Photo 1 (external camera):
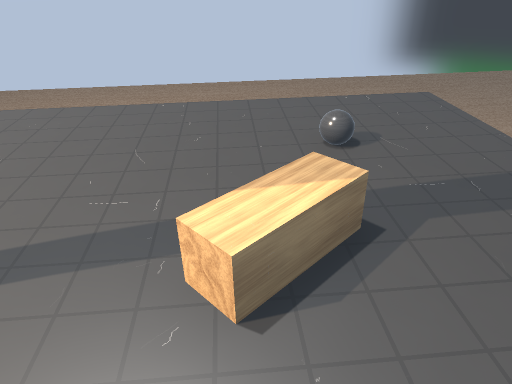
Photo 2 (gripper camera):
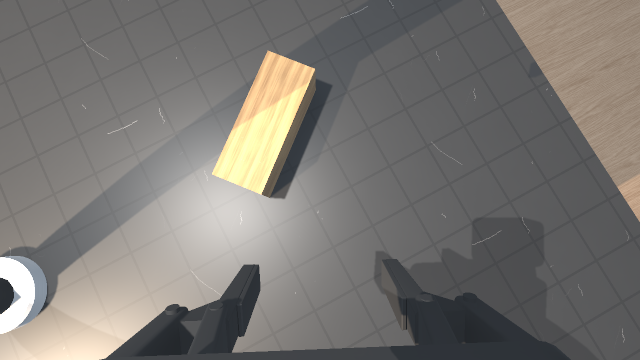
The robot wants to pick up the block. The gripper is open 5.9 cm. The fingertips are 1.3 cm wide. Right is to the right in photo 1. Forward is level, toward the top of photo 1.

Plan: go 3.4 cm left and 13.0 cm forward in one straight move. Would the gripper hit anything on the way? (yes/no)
no
